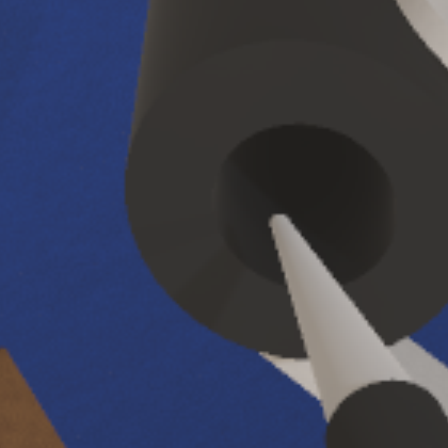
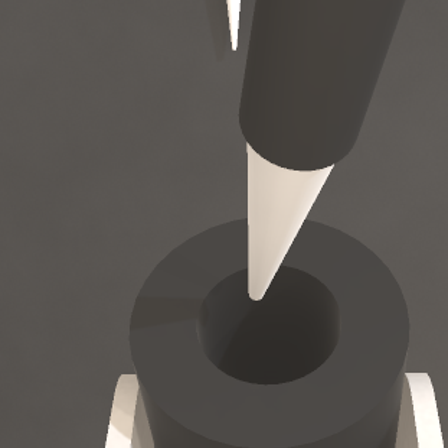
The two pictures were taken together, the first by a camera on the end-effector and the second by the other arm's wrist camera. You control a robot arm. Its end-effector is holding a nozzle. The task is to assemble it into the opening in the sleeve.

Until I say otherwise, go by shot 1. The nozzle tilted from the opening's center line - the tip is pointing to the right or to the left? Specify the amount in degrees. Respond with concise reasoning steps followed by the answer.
Tip at (279, 222)
20 mm back along its center line: (353, 368)
If it were straight, that would be at (274, 368)
The difference has a component of 79.4 px to the right
At about 15.44 px/mm, that's 79.4 / 15.44 = 5.1 mm
Its tail end leans asin(5.1 / 20) = 15° that way, so its tip points to the left
Answer: left, 15°
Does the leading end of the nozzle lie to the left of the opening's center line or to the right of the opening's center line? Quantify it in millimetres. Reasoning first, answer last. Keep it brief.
Tip at (279, 222), opening at (305, 209)
Gap along the axis ≈ 2.3 mm
Pushed straight in, it lands at (279, 207)
Its miss has a component of 26.2 px to the left
Scale that way ≈ 14.05 px/mm
Offset = 26.2 / 14.05 = 1.9 mm
Answer: left, 1.9 mm
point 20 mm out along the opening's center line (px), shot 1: (303, 352)
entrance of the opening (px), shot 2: (269, 321)
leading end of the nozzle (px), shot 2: (256, 293)
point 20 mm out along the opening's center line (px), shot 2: (259, 169)
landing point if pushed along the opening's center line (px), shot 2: (257, 308)
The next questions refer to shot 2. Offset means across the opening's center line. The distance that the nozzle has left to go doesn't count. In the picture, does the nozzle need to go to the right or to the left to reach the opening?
It needs to go to the right.
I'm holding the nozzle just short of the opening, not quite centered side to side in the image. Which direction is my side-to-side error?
Leftward.
